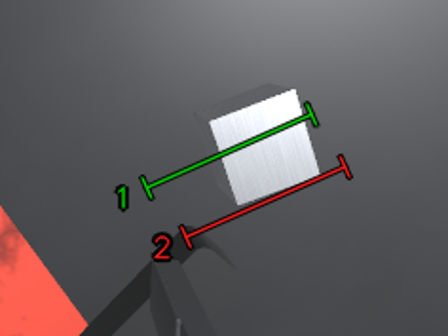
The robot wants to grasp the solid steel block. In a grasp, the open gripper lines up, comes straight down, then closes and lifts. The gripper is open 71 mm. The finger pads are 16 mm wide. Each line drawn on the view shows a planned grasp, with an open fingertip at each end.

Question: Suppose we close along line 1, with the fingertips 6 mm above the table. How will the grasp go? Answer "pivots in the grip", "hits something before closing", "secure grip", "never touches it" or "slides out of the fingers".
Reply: secure grip
